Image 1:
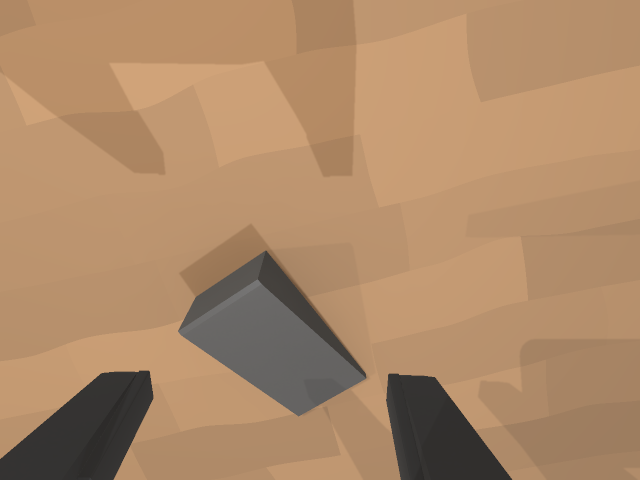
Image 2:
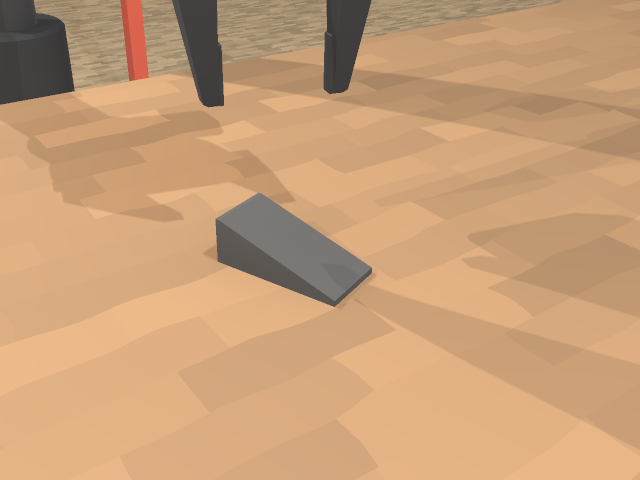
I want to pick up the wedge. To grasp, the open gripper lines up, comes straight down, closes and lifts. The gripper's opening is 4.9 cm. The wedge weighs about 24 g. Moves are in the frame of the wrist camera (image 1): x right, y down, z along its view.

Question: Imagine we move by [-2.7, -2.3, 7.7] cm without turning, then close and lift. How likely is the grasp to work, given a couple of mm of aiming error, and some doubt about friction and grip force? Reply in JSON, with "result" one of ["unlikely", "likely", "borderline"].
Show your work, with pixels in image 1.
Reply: Open fingertips: [154, 259] and [285, 260]
Their height above the table: -1.0 cm
Way in: a finger hits the wedge at [281, 301].
Answer: {"result": "unlikely"}

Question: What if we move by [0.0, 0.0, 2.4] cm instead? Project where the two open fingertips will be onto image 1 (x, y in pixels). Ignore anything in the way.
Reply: [186, 354] and [373, 357]

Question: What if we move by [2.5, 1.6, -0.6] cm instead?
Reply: [269, 474] and [518, 477]

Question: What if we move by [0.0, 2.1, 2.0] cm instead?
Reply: [181, 440] and [375, 442]

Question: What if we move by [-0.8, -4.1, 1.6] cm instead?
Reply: [141, 194] and [342, 197]

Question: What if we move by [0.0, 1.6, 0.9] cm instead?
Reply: [166, 440] and [381, 443]

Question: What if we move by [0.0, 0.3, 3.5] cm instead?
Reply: [197, 356] and [368, 359]
